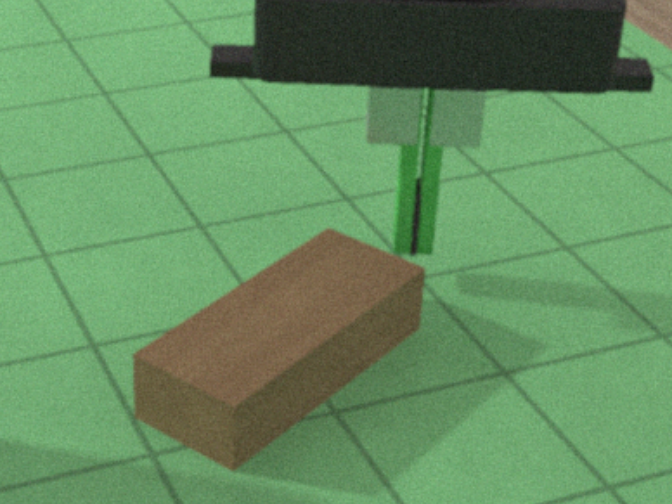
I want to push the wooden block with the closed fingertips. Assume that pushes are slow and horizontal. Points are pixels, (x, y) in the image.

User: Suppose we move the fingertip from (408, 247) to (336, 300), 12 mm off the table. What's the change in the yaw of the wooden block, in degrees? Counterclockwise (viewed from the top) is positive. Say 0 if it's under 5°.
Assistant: 0
